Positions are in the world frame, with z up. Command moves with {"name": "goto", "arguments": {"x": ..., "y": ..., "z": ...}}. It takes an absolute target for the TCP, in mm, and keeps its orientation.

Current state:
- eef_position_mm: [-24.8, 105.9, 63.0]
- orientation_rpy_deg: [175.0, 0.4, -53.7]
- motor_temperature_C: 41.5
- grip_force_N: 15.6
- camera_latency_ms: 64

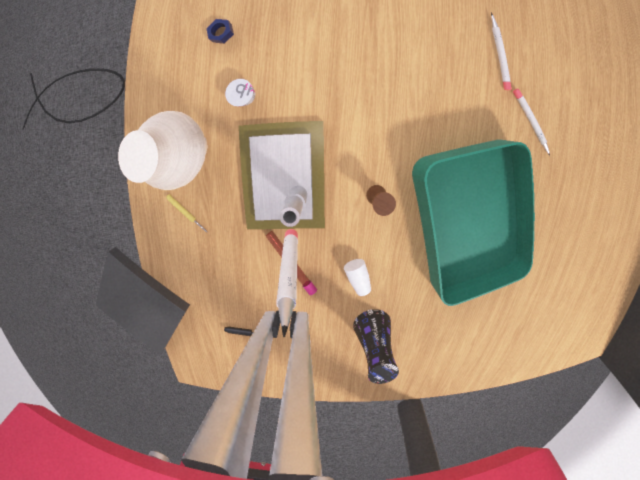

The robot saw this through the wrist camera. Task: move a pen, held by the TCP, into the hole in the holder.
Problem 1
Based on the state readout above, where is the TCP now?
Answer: [-24.8, 105.9, 63.0]
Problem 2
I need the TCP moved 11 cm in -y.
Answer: {"name": "goto", "arguments": {"x": -24.8, "y": -4.1, "z": 63.0}}
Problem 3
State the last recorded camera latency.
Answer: 64 ms
